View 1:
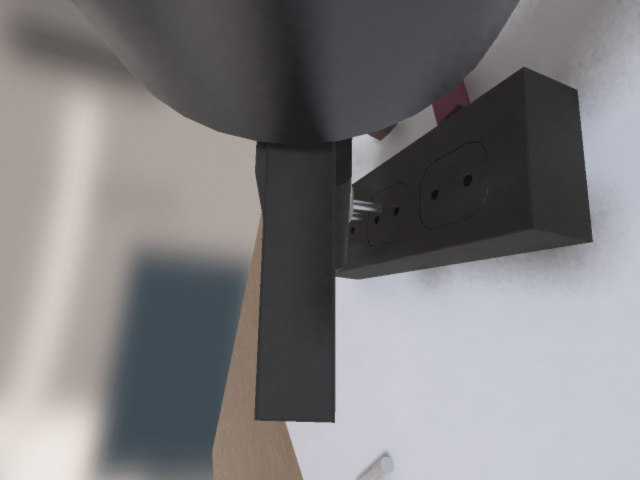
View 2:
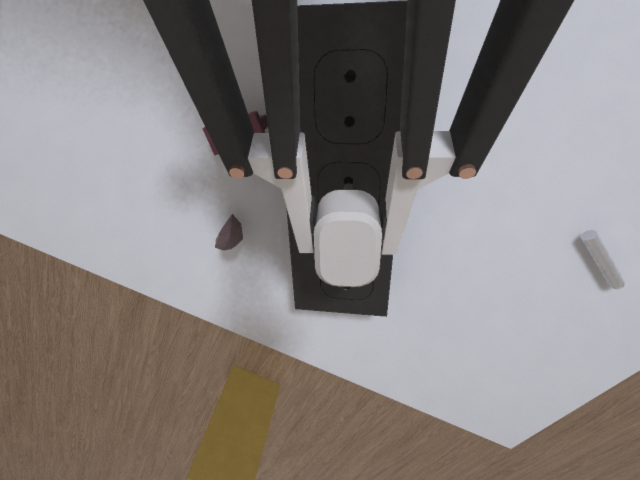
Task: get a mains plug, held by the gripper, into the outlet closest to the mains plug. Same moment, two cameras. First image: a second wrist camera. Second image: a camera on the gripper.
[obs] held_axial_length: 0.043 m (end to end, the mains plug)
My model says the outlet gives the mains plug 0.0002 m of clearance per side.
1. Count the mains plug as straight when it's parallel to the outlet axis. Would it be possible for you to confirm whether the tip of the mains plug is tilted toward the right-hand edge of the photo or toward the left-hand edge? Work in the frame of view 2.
It is tilted toward the left-hand edge.

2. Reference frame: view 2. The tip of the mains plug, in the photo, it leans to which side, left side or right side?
left

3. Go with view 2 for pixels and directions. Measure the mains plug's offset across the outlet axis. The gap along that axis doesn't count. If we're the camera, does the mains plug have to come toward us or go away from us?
away from us
